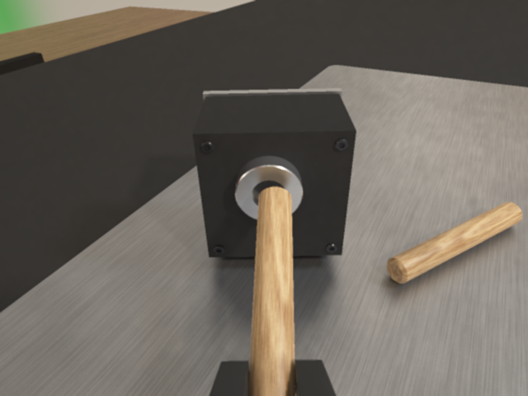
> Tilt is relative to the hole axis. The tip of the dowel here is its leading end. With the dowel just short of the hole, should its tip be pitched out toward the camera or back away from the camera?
Back away from the camera

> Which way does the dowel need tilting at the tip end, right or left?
Left

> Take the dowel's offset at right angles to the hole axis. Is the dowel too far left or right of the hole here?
right

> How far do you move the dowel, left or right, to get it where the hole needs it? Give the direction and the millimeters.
2 mm left

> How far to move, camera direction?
4 mm away from the camera.

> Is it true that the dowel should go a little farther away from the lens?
Yes

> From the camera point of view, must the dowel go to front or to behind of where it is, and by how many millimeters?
To behind, 4 mm
